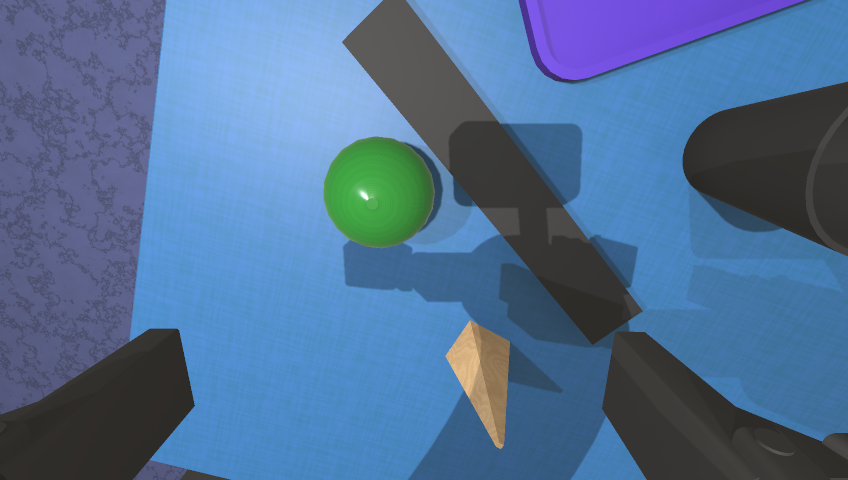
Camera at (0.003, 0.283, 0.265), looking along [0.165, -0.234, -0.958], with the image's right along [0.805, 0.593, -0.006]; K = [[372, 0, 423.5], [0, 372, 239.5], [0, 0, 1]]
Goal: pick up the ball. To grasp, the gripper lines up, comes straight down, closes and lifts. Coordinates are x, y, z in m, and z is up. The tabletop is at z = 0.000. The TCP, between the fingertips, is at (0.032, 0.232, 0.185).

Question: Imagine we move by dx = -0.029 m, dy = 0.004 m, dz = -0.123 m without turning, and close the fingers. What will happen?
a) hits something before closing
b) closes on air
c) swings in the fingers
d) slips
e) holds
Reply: d
